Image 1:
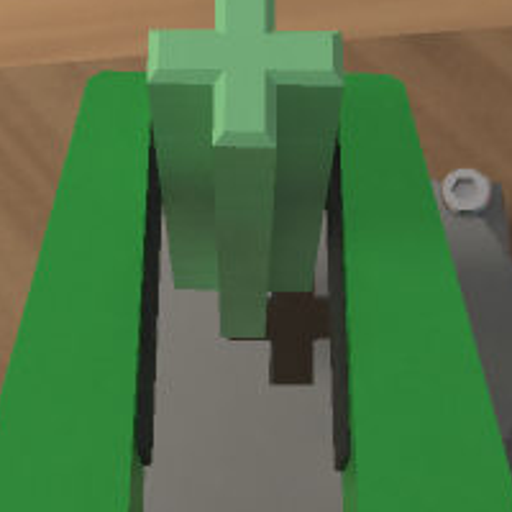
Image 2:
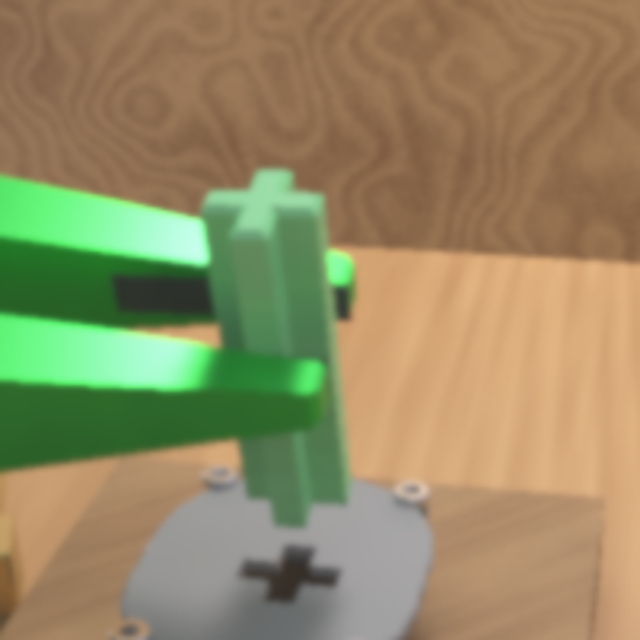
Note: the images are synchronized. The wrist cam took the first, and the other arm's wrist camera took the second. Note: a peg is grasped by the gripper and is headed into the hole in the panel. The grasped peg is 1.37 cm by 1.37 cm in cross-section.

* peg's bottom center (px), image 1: [242, 272]
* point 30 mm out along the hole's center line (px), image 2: [277, 376]
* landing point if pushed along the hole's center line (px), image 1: [267, 305]
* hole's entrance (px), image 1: [292, 318]

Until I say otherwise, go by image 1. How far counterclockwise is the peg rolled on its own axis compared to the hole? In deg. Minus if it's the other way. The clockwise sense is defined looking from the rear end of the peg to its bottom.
2

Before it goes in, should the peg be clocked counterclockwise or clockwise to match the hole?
clockwise

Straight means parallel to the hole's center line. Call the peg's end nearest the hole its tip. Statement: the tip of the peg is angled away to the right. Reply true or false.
false

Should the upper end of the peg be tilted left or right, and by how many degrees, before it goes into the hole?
Left, 14 degrees
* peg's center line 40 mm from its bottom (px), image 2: [267, 252]
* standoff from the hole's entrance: 10.9 mm
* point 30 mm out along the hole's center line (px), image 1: [219, 217]
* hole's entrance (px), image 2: [289, 573]
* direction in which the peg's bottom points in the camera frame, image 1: [0.06, 0.52, 0.85]
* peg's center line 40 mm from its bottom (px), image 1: [244, 99]

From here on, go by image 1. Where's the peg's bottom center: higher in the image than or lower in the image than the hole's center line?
higher

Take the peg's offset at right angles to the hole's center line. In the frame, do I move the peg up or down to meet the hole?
down
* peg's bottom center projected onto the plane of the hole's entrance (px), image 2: [304, 563]
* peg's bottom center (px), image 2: [300, 495]
